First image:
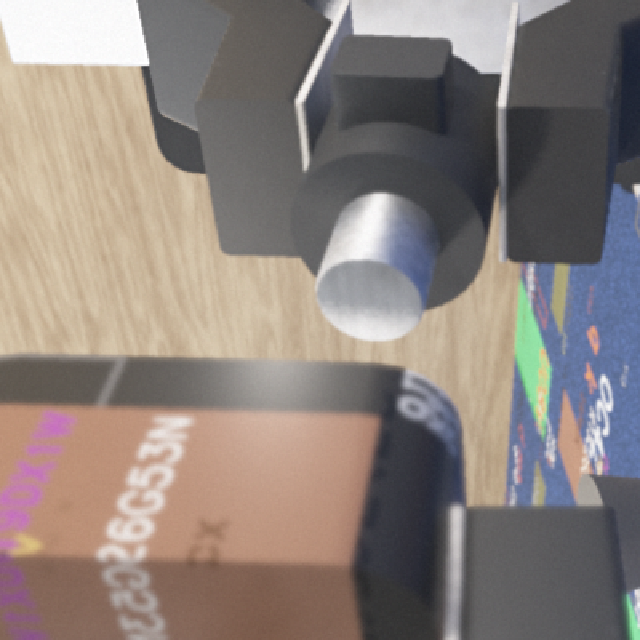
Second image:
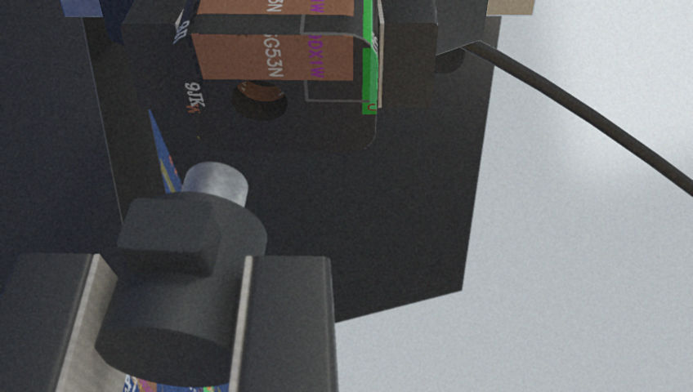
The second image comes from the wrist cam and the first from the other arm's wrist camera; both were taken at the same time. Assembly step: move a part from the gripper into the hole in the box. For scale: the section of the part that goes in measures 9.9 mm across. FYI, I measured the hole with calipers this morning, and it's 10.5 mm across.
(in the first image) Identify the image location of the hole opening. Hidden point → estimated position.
(285,510)

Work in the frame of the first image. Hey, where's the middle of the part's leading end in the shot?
(369,301)

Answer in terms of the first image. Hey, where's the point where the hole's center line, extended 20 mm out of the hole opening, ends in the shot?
(328,345)

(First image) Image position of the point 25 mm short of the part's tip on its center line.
(413,150)

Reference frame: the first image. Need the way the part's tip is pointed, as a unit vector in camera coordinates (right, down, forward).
[-0.08, 0.68, -0.72]

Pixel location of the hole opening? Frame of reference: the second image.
(259,101)

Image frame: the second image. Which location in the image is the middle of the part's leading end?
(217,181)

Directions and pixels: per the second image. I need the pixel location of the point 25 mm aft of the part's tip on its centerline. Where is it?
(179,324)

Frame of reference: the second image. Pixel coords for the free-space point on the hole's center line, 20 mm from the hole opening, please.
(245,186)

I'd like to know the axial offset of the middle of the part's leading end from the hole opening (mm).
21.9 mm

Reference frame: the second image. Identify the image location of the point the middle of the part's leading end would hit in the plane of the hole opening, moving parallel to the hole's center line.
(236,86)

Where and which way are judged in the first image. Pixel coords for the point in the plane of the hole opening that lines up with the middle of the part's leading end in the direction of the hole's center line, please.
(327,478)

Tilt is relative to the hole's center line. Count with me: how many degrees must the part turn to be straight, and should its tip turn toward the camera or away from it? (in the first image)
2.6 degrees, toward the camera.

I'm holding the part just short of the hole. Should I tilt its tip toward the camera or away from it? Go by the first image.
Toward the camera.

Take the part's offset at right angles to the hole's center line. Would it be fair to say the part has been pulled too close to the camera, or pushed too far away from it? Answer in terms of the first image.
pulled

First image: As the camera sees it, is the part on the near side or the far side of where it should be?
the near side

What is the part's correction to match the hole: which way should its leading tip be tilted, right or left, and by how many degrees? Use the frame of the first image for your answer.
Right, 2.0 degrees

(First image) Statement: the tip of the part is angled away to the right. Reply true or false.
false

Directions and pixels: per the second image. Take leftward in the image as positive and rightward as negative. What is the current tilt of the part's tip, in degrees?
-3.0°

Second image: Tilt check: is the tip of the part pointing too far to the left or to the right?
right
